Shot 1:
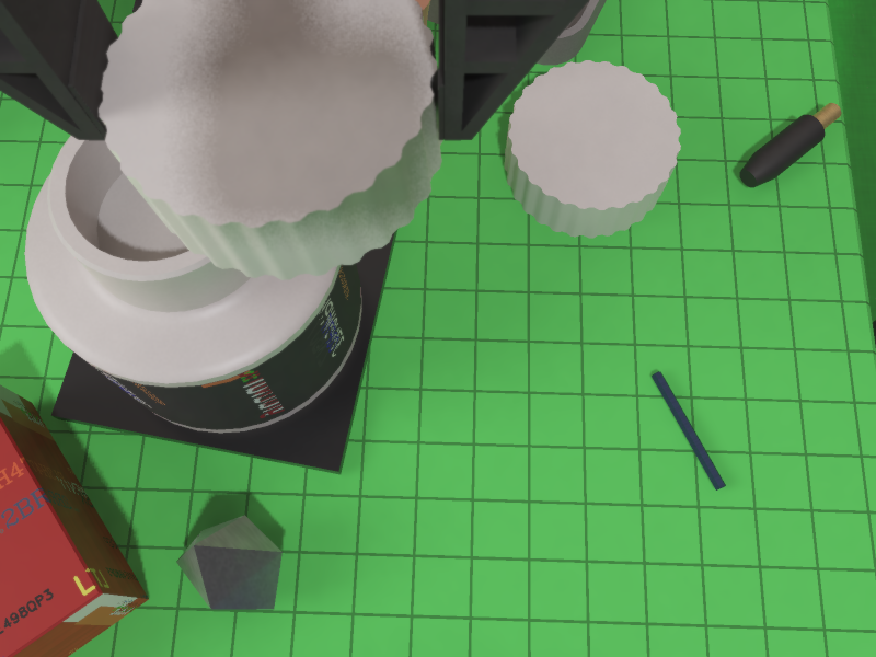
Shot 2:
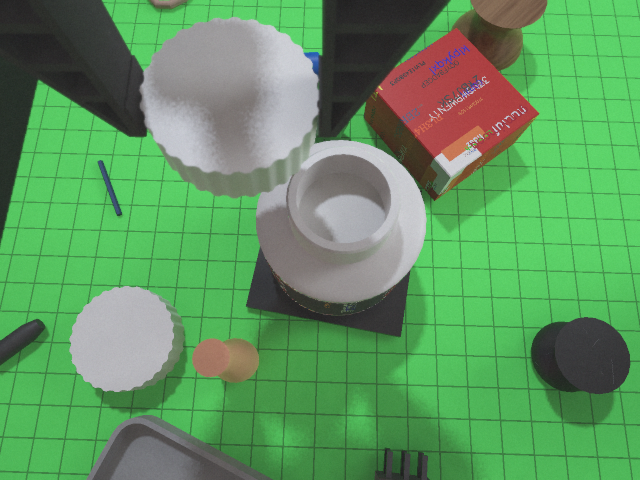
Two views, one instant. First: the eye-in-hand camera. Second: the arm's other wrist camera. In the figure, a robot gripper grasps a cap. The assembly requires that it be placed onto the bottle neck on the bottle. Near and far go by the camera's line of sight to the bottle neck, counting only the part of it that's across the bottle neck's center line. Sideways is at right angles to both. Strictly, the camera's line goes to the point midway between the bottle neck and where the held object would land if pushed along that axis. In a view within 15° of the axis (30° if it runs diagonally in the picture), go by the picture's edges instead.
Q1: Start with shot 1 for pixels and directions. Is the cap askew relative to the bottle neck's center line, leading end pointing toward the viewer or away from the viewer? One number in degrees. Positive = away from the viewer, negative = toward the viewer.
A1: -2

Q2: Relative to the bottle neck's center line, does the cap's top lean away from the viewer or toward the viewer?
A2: Away

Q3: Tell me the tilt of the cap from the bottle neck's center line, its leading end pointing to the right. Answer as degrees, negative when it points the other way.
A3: 3

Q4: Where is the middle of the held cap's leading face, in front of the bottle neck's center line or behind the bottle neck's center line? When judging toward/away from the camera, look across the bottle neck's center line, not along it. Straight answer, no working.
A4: In front

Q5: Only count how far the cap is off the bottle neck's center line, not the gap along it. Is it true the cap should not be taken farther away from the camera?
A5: No

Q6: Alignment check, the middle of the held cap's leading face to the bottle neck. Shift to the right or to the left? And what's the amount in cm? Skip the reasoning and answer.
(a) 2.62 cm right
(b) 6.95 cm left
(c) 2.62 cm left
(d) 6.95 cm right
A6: c

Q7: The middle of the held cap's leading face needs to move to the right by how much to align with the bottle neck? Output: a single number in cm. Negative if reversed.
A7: -2.62
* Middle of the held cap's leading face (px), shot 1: [294, 141]
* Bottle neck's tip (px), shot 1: [153, 180]
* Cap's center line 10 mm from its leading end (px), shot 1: [279, 105]
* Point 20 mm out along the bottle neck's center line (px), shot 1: [119, 127]
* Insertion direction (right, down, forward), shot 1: [0.00, 0.32, 0.95]
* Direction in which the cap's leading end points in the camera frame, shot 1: [0.07, 0.33, 0.94]
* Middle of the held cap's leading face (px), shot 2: [237, 124]
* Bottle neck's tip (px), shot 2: [343, 197]
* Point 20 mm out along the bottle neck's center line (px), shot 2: [346, 176]
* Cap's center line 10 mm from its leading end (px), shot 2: [234, 107]
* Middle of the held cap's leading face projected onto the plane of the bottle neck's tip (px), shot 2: [253, 169]
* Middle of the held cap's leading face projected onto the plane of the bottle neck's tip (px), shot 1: [321, 231]
